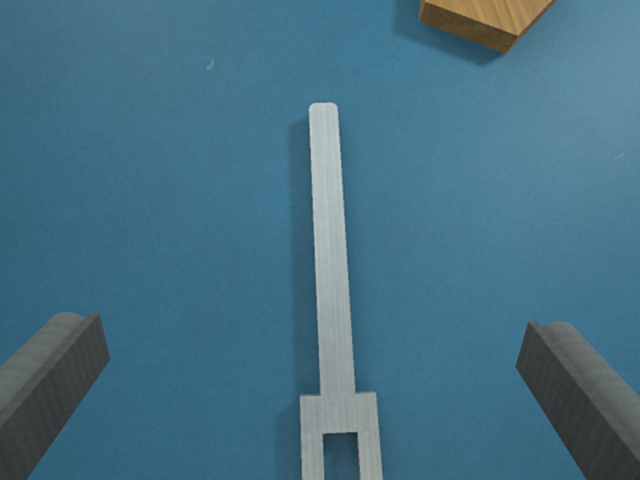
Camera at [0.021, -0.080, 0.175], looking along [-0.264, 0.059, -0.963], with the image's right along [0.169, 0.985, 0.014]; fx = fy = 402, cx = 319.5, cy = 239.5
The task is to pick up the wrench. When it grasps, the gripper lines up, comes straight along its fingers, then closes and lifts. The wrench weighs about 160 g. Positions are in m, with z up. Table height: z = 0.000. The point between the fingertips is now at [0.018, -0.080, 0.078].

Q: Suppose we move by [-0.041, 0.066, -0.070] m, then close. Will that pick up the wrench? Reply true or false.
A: false

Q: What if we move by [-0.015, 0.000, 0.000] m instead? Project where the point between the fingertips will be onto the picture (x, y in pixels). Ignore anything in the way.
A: [303, 277]

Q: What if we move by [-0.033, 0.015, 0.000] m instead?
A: [351, 201]

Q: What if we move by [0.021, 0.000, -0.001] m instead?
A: [330, 437]

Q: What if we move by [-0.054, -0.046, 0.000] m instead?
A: [106, 163]

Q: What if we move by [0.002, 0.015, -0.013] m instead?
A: [371, 339]

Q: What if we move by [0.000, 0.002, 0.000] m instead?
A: [324, 338]
